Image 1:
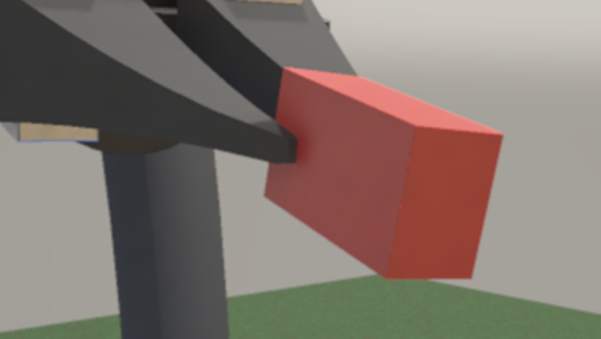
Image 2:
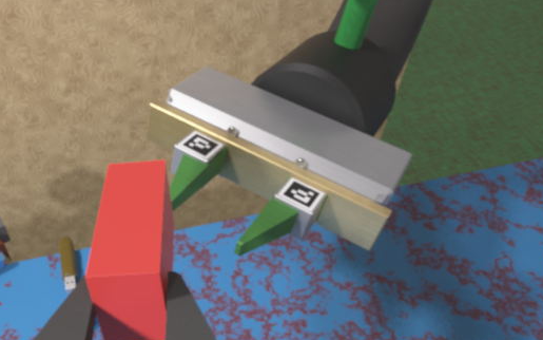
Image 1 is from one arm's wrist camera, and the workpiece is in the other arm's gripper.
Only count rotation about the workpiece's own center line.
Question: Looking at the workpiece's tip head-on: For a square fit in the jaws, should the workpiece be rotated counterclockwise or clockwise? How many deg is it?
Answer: counterclockwise, 5 degrees
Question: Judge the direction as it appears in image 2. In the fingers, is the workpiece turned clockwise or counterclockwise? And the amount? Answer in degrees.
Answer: counterclockwise, 5 degrees
